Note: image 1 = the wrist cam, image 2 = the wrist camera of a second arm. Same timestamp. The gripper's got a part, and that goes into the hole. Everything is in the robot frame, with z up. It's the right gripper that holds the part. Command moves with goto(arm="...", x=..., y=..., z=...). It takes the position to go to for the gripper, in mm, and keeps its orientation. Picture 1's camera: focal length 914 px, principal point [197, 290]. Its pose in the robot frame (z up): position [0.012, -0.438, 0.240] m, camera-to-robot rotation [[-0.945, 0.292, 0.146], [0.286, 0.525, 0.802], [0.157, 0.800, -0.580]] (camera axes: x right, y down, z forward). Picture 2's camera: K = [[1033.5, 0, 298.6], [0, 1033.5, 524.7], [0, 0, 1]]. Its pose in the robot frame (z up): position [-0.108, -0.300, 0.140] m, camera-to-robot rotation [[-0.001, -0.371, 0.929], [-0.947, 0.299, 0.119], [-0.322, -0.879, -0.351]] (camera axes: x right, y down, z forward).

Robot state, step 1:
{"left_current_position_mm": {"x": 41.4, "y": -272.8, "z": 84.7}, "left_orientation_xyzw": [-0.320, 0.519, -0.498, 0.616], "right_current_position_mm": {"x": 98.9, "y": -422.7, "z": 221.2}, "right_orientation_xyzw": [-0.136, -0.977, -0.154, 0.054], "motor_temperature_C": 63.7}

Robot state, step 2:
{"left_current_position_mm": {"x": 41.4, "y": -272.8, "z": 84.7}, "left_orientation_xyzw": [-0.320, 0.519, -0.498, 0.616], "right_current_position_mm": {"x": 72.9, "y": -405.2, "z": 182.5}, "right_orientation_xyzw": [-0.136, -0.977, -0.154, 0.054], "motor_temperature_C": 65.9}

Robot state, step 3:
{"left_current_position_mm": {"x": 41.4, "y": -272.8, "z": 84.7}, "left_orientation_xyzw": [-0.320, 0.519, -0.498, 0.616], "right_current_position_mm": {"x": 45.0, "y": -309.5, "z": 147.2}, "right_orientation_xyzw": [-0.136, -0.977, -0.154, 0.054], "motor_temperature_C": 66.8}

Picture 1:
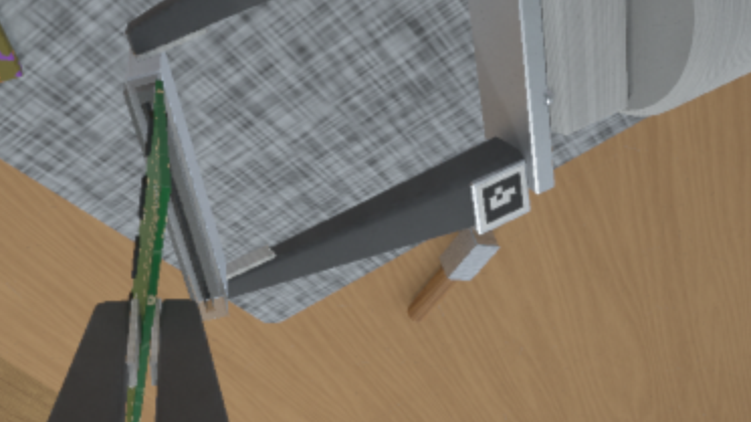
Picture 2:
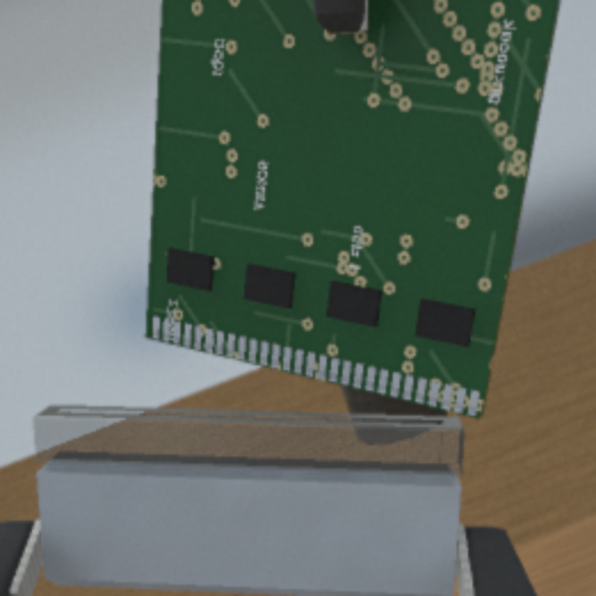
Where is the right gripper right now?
{"x": 45.0, "y": -309.5, "z": 147.2}
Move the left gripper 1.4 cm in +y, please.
goto(arm="left", x=41.4, y=-258.8, z=84.7)
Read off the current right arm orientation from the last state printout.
[-0.136, -0.977, -0.154, 0.054]
